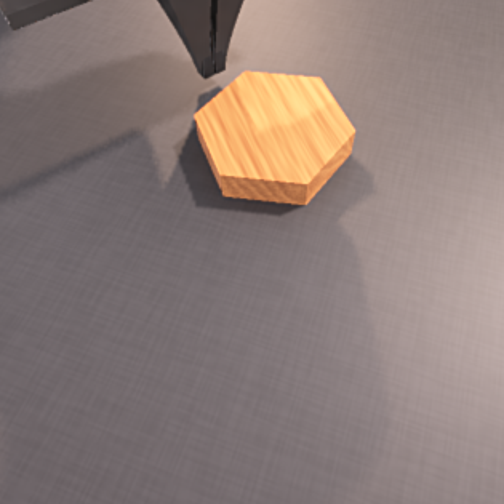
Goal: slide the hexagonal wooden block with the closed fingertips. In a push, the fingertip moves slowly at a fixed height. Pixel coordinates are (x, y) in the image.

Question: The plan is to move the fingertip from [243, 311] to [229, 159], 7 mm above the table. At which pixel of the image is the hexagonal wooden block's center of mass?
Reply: [273, 134]

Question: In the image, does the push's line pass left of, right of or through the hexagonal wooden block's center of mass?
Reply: Left of it

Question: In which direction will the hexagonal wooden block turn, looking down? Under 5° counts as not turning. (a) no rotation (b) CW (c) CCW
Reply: b
